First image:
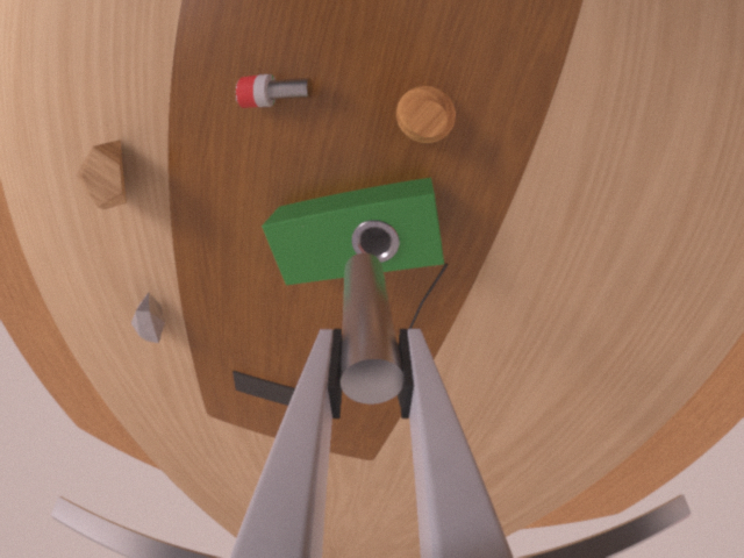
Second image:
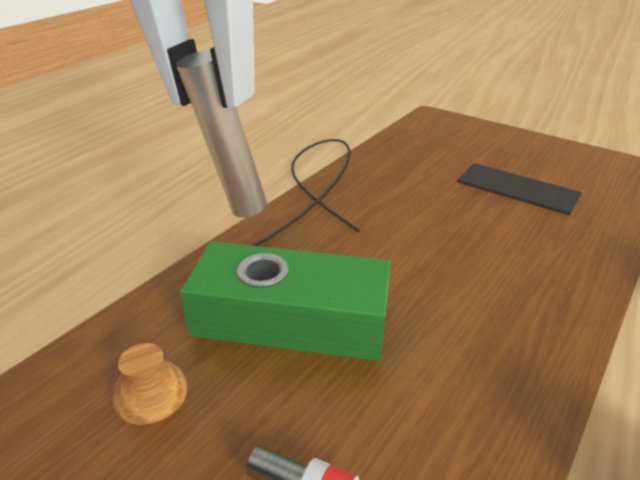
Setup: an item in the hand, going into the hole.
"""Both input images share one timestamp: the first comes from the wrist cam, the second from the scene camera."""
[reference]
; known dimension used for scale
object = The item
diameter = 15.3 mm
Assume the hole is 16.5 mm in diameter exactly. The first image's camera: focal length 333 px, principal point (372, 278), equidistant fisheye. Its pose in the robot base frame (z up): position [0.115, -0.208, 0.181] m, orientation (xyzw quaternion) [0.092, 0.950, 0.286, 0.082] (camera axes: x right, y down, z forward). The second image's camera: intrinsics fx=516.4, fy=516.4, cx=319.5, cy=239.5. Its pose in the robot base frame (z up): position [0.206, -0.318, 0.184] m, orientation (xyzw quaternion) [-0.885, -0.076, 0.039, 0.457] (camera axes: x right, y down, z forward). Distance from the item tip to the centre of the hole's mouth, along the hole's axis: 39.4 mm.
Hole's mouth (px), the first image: (375, 242)
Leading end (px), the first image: (363, 270)
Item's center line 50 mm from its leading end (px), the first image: (369, 348)
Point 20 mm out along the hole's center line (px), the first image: (371, 262)
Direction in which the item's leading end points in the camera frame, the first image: [-0.05, -0.45, 0.89]
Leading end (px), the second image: (249, 206)
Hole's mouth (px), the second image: (262, 268)
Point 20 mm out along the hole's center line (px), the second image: (259, 233)
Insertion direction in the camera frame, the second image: [0.00, 0.82, 0.58]
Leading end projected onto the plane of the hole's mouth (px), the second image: (256, 278)
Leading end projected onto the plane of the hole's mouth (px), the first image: (373, 228)
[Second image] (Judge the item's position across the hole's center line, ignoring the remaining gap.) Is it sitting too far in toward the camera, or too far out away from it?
Too far in toward the camera
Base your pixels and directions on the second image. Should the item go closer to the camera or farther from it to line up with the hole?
Farther
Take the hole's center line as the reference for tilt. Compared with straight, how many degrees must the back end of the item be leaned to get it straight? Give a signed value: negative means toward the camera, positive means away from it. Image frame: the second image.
+2°
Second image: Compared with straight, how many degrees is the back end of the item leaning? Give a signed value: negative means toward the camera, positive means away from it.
-2°
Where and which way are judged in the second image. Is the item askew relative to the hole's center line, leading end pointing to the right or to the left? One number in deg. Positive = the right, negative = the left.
12
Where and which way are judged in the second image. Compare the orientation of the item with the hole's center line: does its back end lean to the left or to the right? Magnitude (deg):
Left, 12°
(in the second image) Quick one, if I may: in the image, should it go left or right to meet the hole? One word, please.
right
